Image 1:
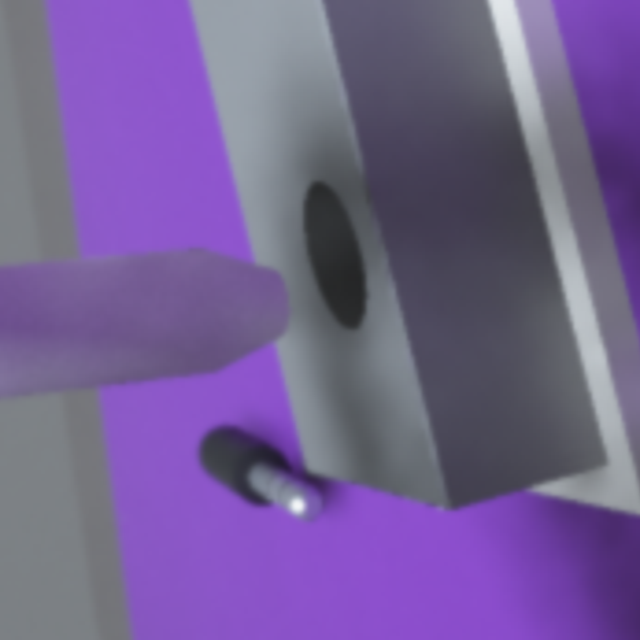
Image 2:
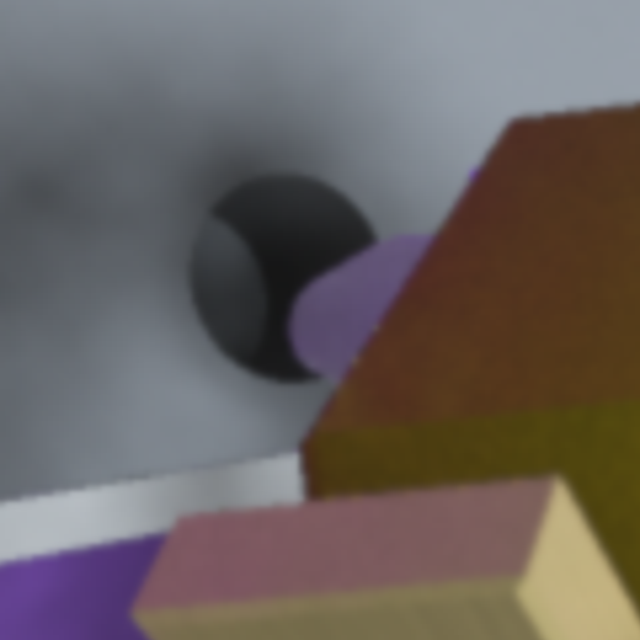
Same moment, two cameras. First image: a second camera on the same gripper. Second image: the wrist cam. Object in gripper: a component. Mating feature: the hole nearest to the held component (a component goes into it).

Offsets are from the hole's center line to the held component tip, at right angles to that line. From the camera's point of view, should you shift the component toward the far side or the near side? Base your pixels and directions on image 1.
The far side

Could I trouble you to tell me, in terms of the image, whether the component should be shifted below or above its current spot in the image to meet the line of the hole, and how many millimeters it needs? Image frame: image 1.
Above, 3.9 mm

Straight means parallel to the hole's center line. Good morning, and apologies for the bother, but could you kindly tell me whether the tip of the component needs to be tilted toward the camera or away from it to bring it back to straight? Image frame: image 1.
Toward

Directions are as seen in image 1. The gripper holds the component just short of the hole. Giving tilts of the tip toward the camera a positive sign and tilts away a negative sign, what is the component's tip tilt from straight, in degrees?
-6°

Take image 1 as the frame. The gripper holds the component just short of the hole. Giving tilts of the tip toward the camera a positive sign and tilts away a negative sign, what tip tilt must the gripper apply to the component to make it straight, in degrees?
+6°

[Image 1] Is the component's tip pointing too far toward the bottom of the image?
Yes

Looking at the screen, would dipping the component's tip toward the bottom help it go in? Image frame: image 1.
No

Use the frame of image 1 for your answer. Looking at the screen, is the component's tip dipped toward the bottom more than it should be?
Yes
